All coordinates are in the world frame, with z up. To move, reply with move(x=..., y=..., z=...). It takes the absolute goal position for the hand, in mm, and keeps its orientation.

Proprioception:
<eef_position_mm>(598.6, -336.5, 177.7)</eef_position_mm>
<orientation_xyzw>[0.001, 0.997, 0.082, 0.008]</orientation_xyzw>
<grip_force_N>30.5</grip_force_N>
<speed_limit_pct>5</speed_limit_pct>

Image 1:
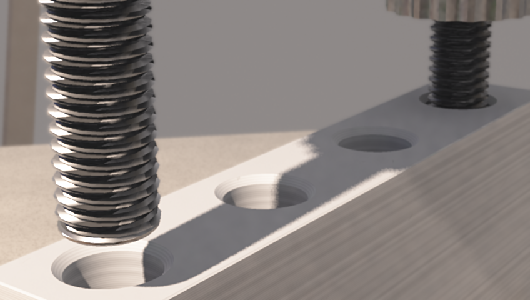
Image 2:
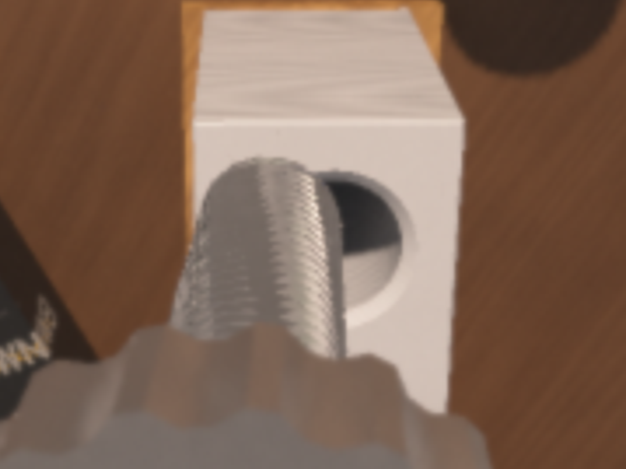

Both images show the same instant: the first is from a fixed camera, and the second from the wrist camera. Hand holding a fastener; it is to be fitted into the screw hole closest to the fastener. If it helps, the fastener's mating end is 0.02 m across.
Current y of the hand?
-336.5 mm

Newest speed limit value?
5%
